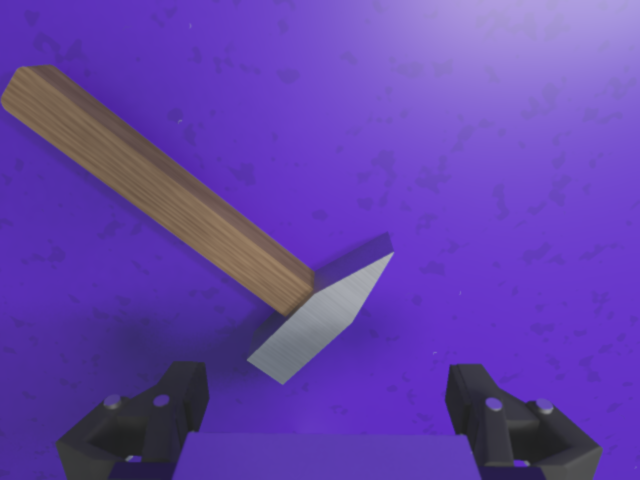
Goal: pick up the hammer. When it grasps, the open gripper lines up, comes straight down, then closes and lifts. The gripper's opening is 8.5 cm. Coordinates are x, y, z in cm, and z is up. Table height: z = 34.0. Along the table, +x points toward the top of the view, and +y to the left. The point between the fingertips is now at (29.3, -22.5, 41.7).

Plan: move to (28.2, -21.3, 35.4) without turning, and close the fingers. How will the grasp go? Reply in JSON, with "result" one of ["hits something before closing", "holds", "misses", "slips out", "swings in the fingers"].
{"result": "holds"}
